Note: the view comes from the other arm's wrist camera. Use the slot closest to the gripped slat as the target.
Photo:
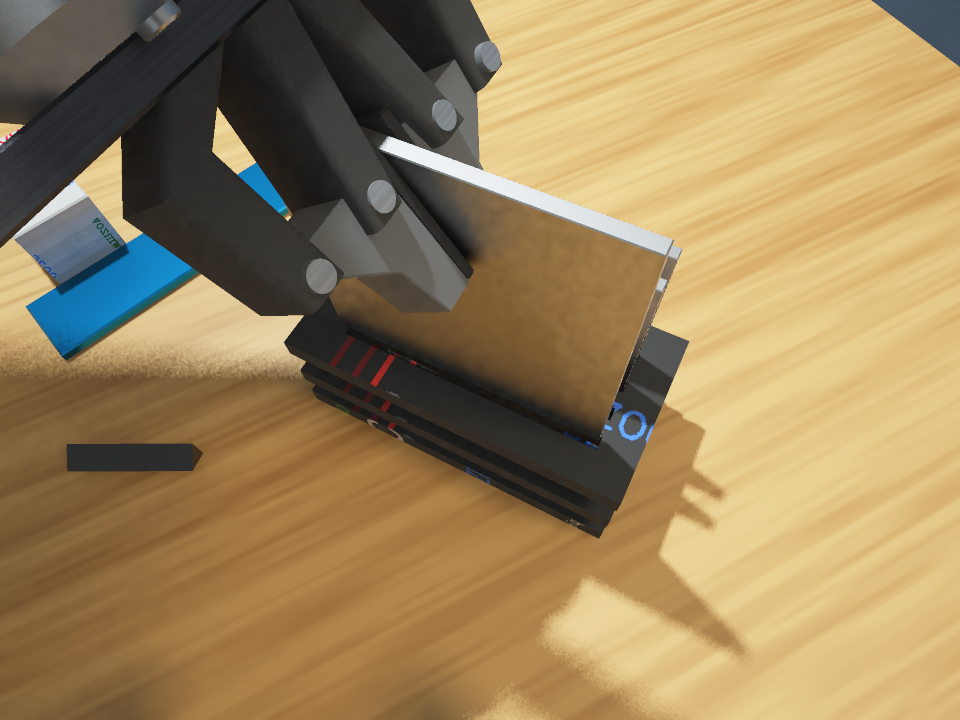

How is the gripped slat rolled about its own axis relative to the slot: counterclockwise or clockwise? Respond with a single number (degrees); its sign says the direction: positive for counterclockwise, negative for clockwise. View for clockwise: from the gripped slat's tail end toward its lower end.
0.0
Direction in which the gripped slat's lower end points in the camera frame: [0.04, 0.45, 0.89]
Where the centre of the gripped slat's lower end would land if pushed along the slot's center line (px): (467, 382)
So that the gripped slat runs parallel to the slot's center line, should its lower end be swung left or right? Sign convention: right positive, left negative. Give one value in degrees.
-1.4
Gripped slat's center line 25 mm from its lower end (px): (458, 323)
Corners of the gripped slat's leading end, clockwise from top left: (349, 315), (603, 430), (598, 441), (342, 324)
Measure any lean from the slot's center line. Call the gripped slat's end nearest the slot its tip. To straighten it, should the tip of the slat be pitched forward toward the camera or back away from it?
The tip should be pitched forward toward the camera.
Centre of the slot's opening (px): (467, 382)
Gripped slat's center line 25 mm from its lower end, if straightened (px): (461, 320)
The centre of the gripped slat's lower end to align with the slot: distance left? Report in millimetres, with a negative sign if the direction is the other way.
-0.1
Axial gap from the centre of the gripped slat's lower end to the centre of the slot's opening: 4.1 mm
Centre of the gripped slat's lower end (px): (466, 374)
